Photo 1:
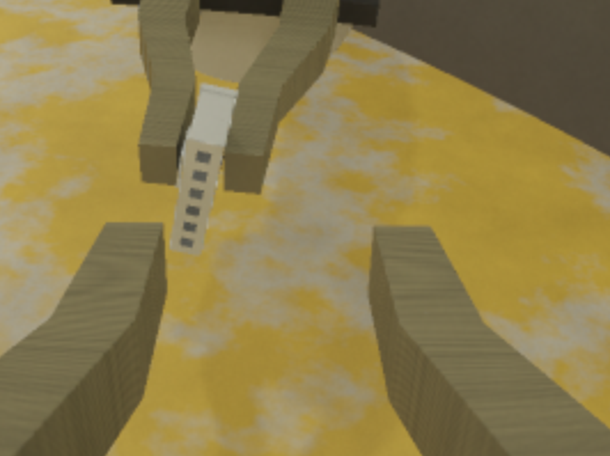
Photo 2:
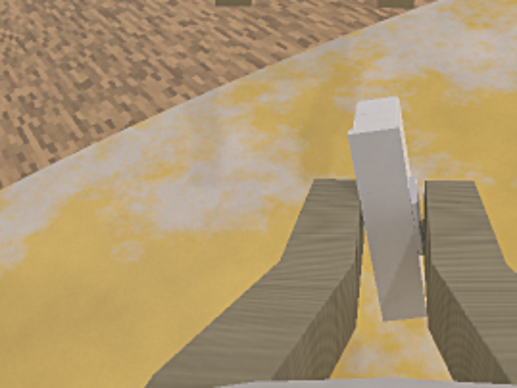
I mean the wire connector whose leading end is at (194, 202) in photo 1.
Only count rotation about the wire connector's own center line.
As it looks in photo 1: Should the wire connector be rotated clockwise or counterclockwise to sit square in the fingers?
counterclockwise

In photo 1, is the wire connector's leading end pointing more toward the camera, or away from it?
toward

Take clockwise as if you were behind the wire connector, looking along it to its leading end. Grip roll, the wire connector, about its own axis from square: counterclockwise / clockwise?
counterclockwise

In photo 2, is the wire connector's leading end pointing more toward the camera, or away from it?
away
